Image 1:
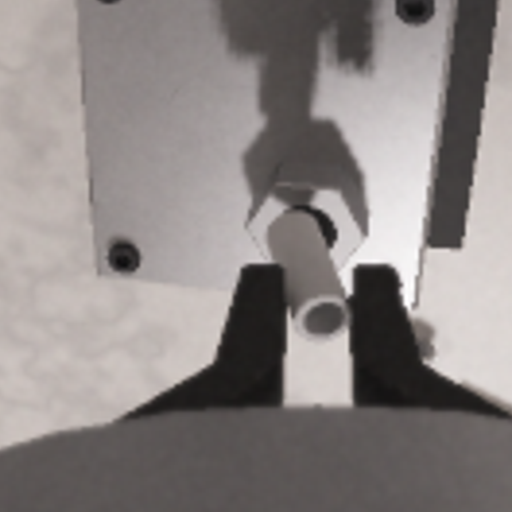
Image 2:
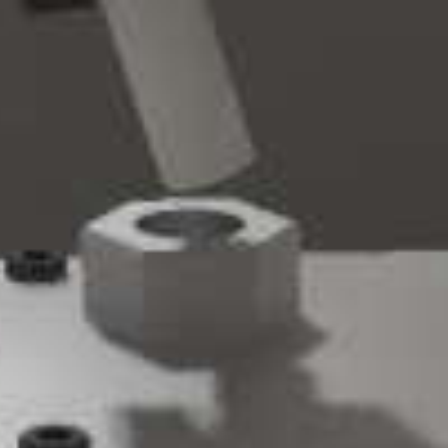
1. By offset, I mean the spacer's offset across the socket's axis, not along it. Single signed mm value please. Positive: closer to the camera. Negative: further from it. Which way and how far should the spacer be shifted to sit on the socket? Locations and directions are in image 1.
-2.5
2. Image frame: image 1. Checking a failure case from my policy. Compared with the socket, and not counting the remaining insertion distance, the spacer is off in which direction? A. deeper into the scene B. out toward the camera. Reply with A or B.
B
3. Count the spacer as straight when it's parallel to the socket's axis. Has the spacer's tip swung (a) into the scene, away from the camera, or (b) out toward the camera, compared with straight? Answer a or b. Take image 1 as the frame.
a
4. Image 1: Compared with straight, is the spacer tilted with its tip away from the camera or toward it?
It's tilted with its tip away from the camera.
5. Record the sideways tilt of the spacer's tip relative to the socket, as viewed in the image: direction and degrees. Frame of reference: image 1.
Left, 18°
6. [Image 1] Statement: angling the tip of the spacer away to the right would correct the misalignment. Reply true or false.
true
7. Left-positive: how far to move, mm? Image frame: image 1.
-1.7 mm
